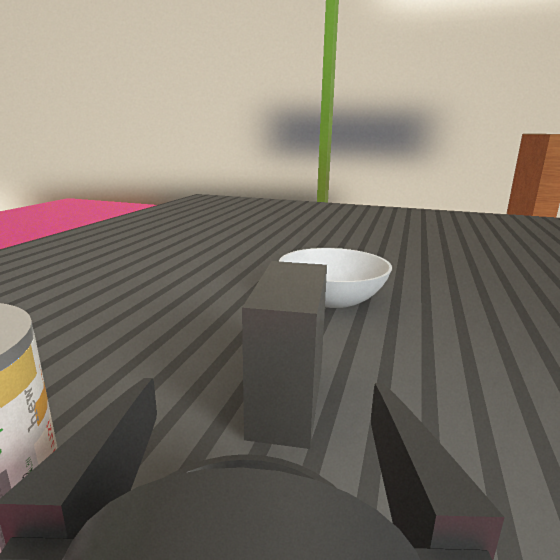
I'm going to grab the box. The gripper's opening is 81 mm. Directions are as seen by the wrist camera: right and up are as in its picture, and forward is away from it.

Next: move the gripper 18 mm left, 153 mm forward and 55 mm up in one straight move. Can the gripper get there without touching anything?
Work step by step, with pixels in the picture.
Path of the gripper's tip: (263, 399) to (247, 265)
Height above the table: 92 mm to 92 mm
After 100 mm, a finger hits the box at (319, 299).
Answer: No.

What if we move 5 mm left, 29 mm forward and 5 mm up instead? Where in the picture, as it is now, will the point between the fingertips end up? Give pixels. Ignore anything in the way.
(254, 370)

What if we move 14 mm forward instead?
(264, 389)

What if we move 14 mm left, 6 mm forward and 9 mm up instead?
(227, 371)

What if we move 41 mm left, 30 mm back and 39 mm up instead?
(125, 297)

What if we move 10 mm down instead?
(263, 426)

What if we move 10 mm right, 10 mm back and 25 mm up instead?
(292, 334)

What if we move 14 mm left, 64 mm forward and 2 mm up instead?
(242, 361)
